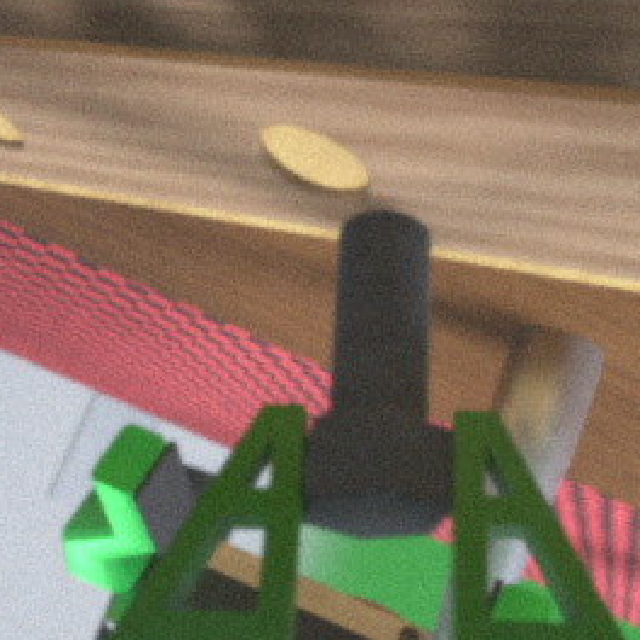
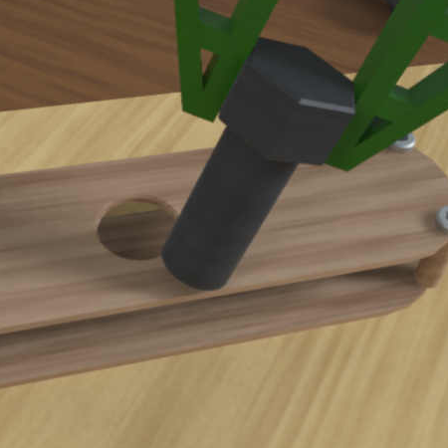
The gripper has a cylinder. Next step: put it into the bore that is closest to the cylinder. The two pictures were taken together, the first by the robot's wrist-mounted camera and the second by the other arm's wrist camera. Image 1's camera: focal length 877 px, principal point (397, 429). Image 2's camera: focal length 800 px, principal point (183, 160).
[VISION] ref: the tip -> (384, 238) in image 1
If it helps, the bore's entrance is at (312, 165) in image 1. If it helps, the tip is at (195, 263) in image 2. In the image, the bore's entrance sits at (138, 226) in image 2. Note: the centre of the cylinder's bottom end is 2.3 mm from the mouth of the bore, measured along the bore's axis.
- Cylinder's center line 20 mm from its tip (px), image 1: (379, 374)
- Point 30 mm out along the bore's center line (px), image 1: (220, 385)
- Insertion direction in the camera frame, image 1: [0.33, -0.92, 0.22]
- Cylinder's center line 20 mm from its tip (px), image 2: (247, 171)
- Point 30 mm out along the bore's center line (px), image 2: (146, 92)
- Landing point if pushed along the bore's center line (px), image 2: (194, 271)
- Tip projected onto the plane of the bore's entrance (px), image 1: (390, 224)
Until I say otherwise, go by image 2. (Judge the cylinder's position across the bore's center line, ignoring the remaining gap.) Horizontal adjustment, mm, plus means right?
-10.2 mm
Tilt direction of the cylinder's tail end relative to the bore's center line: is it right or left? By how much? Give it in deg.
17.7° right
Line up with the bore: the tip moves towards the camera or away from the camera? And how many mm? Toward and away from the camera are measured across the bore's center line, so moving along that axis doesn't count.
8.8 mm away
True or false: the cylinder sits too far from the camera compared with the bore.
False
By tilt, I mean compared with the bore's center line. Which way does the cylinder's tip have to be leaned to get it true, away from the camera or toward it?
Away
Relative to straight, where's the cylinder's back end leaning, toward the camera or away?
It's leaning away from the camera.
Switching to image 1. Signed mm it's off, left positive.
-11.9 mm
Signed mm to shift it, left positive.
11.9 mm
